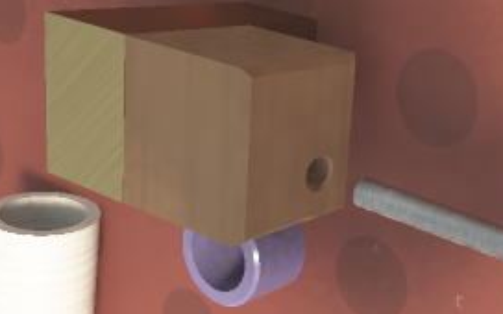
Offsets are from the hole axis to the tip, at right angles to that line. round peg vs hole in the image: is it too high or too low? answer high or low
low
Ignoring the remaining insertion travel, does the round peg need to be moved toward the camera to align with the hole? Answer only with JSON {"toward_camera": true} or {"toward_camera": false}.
{"toward_camera": false}
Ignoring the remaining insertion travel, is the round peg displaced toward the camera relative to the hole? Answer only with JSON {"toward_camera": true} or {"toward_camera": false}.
{"toward_camera": true}
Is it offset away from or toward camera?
Toward
